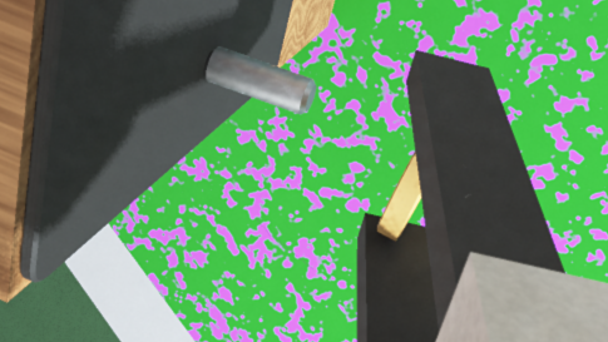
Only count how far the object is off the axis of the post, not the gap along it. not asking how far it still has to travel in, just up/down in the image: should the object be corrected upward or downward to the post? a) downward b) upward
b
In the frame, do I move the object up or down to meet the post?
up
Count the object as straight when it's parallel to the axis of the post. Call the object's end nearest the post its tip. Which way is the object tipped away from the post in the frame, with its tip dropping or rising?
rising
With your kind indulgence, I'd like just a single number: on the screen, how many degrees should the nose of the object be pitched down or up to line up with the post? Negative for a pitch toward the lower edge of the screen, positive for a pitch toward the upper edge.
-8.3°
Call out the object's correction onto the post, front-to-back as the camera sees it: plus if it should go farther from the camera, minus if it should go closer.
+9.6 mm
